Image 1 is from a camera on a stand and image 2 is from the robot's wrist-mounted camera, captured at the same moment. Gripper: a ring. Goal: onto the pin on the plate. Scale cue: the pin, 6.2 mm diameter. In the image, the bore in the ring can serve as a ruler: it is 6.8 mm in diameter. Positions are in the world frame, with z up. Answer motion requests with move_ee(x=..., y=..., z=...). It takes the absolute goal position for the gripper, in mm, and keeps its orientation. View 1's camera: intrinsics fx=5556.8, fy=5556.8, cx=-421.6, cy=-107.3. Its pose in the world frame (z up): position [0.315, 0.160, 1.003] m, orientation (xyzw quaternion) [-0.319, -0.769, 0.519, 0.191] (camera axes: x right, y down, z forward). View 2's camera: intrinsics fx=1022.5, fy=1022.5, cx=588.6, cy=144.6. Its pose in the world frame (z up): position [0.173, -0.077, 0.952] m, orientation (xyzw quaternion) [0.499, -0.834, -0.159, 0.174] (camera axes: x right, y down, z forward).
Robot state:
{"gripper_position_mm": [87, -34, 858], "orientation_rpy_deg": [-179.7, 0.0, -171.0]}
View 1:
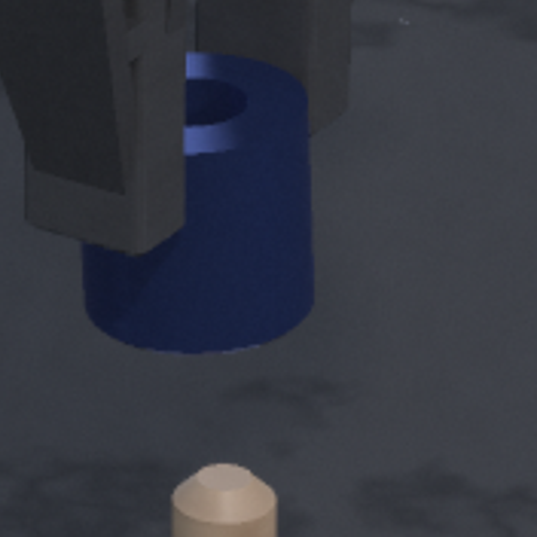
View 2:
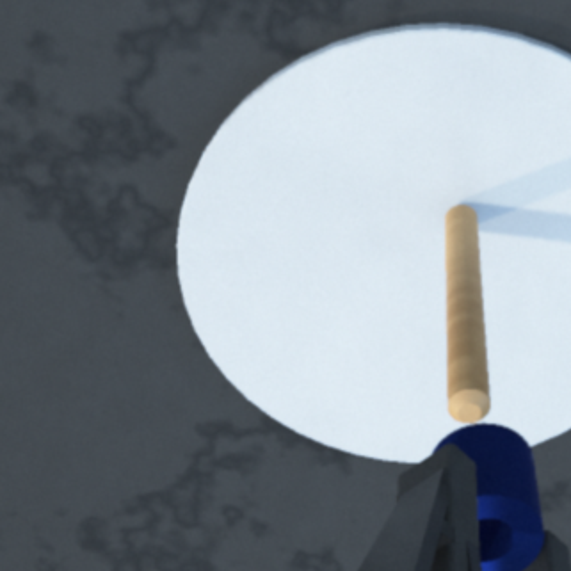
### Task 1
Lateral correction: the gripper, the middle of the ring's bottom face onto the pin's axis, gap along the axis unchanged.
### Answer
move_ee(x=87, y=-32, z=858)
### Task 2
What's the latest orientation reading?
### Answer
[-179.7, 0.0, -171.0]
